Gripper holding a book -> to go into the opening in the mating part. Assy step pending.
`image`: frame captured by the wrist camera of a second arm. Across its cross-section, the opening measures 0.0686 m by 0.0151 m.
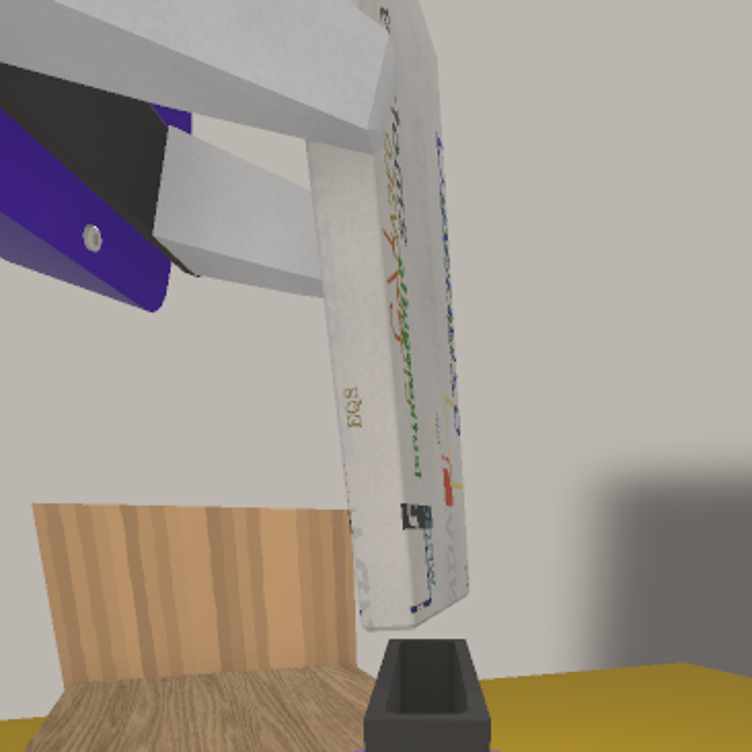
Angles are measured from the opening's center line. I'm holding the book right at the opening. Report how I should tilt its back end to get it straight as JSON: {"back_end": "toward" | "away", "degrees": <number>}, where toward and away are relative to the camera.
{"back_end": "toward", "degrees": 1.5}
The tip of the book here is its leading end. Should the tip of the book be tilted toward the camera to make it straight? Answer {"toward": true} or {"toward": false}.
{"toward": false}
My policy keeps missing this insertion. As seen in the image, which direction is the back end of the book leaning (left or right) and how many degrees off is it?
Left, 4.8 degrees
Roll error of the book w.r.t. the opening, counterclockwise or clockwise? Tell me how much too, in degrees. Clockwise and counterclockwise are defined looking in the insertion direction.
13.4 deg clockwise
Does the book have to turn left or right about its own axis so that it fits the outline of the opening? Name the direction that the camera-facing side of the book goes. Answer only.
right
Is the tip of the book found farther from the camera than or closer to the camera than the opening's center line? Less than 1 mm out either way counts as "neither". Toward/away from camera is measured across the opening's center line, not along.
farther
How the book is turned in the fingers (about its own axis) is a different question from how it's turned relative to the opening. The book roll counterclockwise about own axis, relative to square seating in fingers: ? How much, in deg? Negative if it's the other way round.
-9.3
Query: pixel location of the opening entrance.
(427, 669)
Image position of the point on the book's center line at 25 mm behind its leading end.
(416, 502)
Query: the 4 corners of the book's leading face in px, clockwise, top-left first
(365, 633), (435, 597), (467, 595), (411, 630)
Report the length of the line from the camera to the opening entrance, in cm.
14.1 cm
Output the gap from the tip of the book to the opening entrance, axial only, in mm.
10.7
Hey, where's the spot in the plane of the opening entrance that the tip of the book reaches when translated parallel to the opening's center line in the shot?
(425, 654)
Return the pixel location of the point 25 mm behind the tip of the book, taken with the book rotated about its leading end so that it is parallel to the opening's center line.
(425, 502)
